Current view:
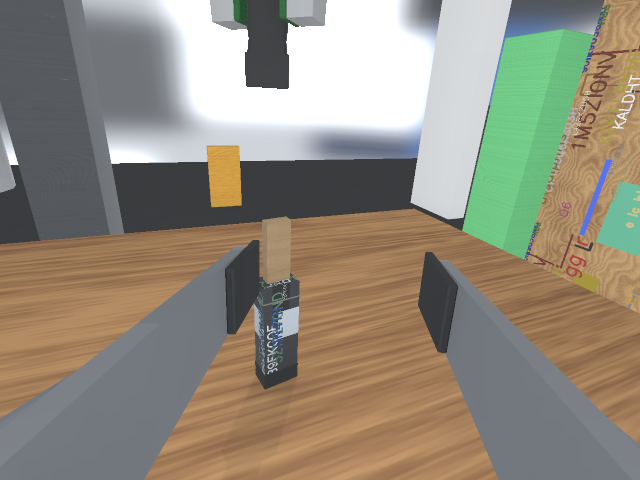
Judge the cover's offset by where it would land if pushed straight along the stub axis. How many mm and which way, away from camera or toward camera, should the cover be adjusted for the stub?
5 mm toward the camera.

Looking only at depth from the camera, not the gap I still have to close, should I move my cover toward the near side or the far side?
Toward the near side.

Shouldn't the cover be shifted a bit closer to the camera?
Yes

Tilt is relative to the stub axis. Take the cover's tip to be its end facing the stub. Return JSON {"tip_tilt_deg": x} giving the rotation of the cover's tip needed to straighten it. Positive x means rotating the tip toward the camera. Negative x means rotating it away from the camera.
{"tip_tilt_deg": 3}

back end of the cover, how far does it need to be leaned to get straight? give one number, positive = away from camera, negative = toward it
+3°

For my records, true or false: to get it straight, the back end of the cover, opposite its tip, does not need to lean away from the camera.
False

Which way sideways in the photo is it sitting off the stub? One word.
left
